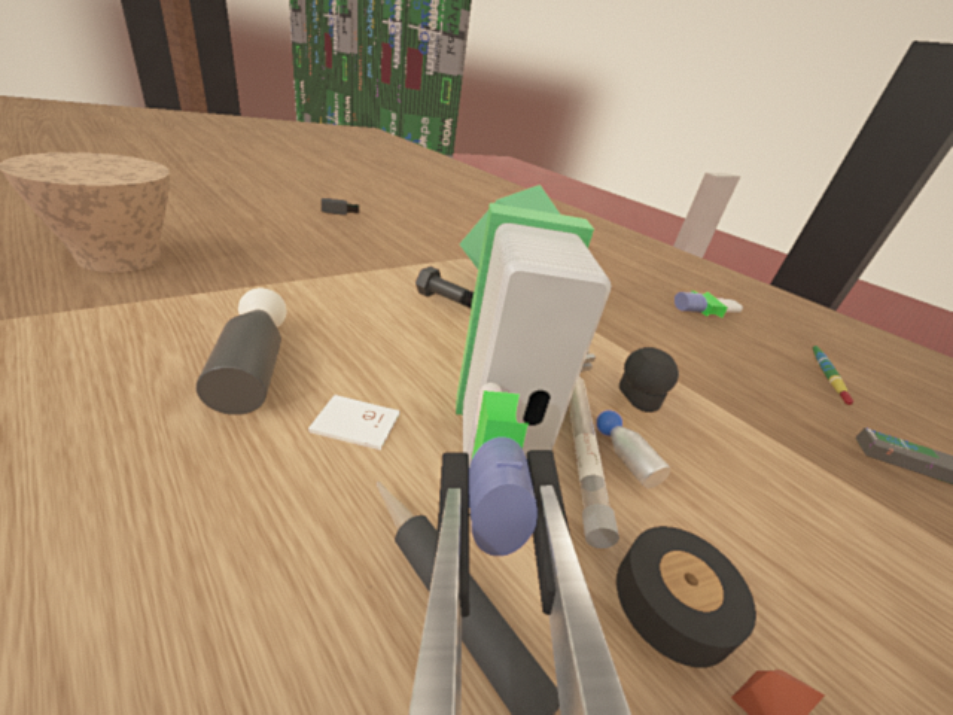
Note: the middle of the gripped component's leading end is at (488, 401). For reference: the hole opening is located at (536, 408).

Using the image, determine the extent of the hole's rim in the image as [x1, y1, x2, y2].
[522, 389, 550, 426]

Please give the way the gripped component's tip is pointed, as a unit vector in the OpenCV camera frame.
[-0.05, -0.40, 0.92]

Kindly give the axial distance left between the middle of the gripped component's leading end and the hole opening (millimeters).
3.4

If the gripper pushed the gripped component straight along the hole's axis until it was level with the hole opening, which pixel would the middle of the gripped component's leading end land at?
(487, 395)

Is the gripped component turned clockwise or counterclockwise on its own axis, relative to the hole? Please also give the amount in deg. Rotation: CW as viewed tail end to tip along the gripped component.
1° counterclockwise

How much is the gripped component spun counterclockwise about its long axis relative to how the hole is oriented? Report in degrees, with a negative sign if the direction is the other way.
1

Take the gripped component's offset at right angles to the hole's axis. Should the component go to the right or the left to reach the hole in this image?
The right

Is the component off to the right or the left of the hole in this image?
The left

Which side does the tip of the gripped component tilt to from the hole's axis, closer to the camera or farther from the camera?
Farther

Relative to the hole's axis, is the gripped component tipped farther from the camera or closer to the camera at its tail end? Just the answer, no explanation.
Closer

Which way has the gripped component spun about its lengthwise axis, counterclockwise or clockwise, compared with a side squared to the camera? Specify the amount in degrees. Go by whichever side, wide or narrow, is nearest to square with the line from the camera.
16° clockwise

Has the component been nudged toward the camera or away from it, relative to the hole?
Toward it

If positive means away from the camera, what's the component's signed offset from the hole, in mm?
-8.7 mm

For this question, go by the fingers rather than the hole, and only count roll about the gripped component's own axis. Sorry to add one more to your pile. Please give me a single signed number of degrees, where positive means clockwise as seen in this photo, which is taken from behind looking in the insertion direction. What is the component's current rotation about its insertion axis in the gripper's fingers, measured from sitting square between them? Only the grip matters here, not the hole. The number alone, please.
10

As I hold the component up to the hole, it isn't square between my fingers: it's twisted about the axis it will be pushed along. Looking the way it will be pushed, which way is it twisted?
Clockwise
